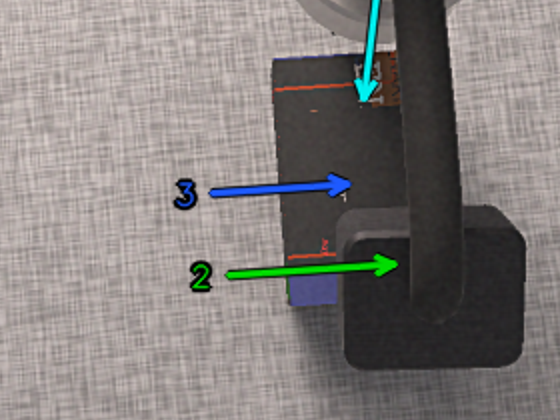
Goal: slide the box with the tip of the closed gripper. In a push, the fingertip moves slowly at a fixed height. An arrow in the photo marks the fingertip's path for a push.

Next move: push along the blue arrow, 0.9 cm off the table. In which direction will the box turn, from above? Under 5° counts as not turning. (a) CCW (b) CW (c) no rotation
c
